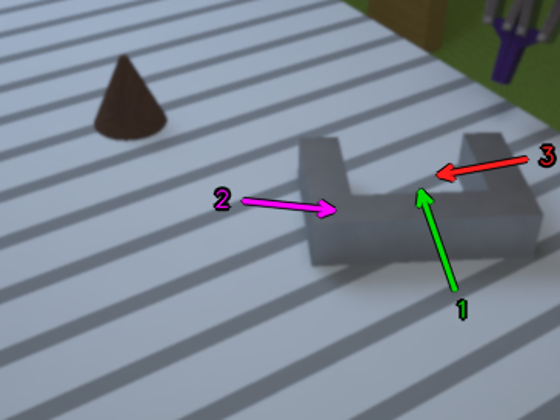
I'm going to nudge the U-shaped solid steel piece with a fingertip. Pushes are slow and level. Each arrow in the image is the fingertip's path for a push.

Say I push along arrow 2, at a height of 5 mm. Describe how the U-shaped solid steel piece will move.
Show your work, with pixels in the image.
The push goes from (244, 201) to (332, 210).
In the image, it goes mostly right.
The center of mass is at (415, 205). Projected to the push's height, it's at (413, 219).
The push's line passes through the center of mass.
Pushing right, through the center of mass, slides it with almost no turn.
Answer: It slides along with almost no turn.
